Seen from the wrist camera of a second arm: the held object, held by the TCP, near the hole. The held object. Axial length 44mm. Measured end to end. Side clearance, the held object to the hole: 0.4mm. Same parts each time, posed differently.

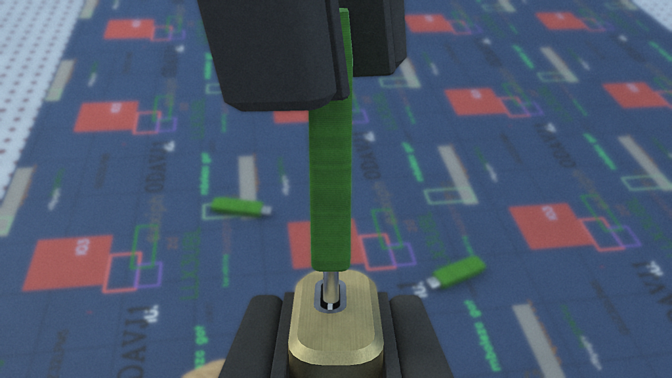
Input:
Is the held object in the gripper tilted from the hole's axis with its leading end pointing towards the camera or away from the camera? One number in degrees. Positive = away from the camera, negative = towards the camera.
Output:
0
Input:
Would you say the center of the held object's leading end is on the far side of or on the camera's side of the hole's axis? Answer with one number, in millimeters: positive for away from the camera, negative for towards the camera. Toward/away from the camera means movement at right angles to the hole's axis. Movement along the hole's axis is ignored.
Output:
0.1

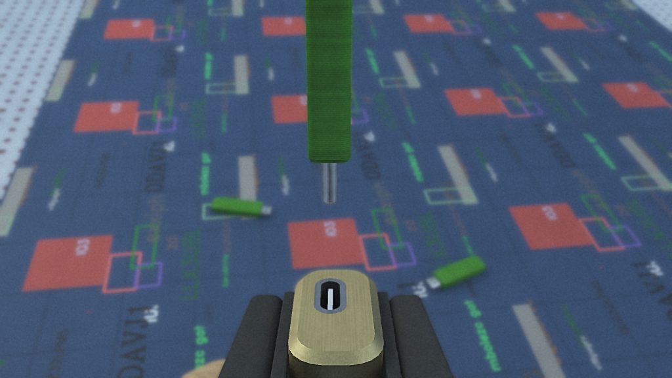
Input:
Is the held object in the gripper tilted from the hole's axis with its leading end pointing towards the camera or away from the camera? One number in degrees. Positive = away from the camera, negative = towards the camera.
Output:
0
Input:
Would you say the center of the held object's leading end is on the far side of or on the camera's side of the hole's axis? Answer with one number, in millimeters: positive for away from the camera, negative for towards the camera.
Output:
0.0

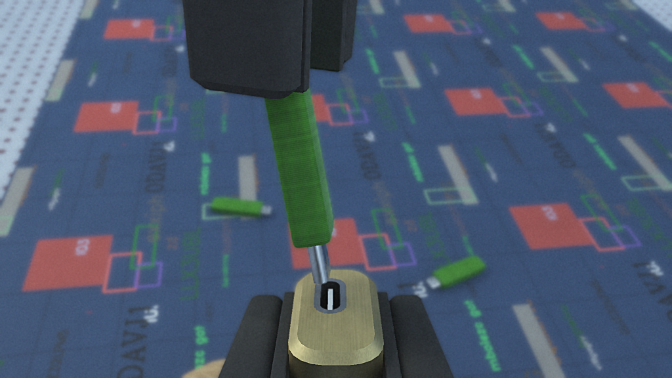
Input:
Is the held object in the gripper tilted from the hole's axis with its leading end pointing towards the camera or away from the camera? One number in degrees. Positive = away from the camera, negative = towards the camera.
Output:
-11
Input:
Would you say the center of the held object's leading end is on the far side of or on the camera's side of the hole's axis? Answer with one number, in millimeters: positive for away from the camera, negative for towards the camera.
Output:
1.7

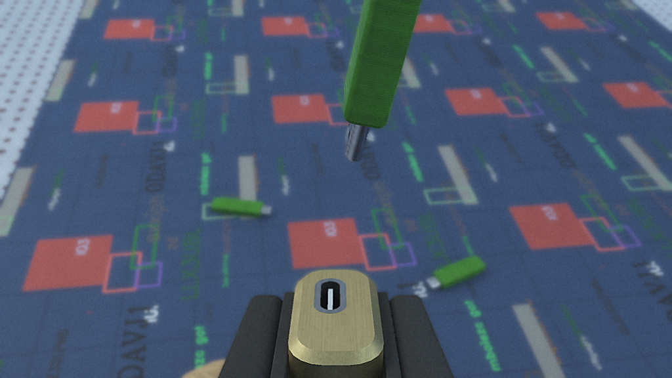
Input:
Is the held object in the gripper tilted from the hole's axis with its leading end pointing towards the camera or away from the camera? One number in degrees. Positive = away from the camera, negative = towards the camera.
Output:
12
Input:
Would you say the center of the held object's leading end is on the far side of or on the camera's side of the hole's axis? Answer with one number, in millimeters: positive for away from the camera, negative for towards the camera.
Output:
0.5

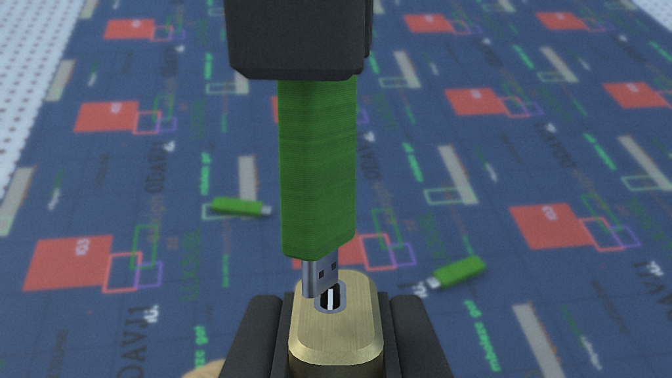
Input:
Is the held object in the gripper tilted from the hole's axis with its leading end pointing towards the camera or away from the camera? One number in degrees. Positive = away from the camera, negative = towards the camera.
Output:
-6
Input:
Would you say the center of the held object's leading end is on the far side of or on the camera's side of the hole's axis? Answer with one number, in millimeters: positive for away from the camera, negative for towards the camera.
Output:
-6.0

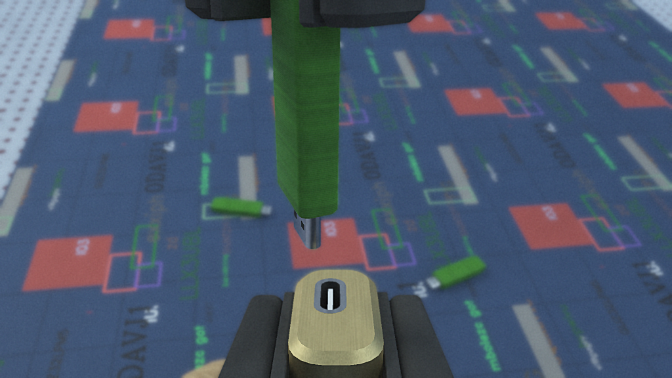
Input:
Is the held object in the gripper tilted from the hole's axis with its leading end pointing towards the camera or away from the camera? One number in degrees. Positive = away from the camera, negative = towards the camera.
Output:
7
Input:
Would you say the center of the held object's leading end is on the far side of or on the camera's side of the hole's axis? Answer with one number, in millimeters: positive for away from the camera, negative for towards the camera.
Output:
-0.3

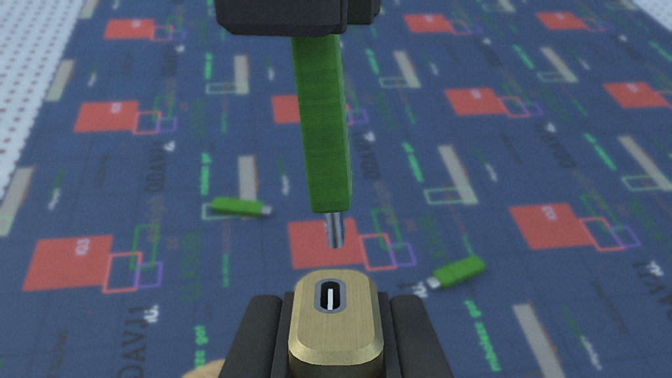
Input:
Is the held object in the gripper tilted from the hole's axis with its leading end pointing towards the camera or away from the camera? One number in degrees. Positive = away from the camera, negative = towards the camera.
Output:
-2
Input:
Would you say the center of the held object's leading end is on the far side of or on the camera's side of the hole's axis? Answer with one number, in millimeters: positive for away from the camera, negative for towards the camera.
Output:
2.3

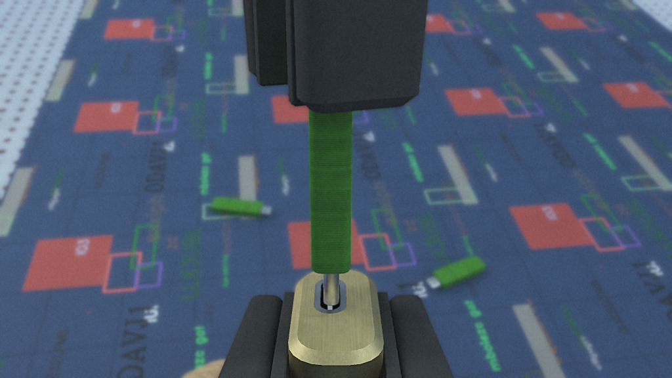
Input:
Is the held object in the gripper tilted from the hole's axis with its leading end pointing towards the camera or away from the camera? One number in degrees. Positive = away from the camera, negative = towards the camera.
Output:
0
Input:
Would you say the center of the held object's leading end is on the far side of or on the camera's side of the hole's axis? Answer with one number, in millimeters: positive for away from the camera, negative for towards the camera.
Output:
0.0
